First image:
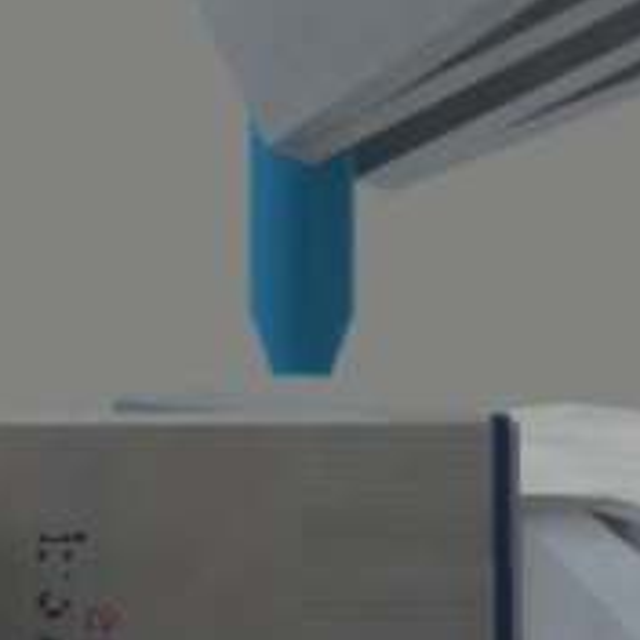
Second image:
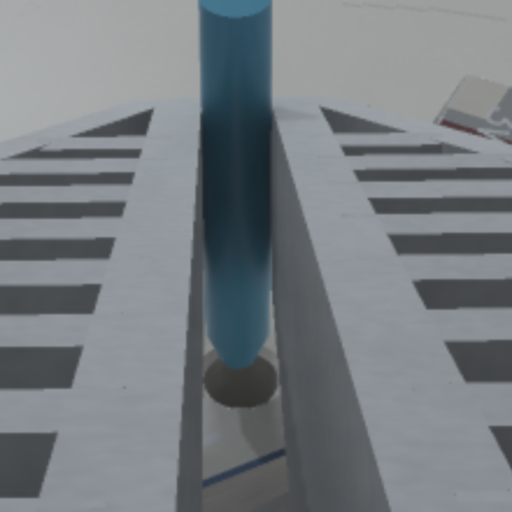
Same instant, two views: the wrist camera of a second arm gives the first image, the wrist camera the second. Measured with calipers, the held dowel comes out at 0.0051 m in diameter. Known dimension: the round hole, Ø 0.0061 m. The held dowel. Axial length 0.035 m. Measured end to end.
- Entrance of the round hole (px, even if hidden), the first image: [303, 423]
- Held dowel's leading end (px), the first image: [301, 377]
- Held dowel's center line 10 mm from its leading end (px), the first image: [301, 169]
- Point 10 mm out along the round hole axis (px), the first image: [302, 216]
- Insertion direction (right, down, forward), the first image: [0.00, 0.99, -0.13]
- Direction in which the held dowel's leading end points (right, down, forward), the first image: [-0.01, 0.99, -0.12]
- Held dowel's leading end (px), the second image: [238, 355]
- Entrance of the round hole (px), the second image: [241, 374]
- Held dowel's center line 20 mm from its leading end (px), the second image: [236, 165]
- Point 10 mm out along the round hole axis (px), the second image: [240, 284]
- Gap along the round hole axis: 2.2 mm
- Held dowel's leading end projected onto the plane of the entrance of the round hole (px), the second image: [238, 374]
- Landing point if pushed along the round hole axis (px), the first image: [301, 423]
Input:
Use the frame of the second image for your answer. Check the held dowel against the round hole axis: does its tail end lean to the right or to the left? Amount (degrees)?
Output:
0.1° left
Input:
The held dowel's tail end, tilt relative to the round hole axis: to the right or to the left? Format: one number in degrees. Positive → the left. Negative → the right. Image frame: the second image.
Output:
0.1
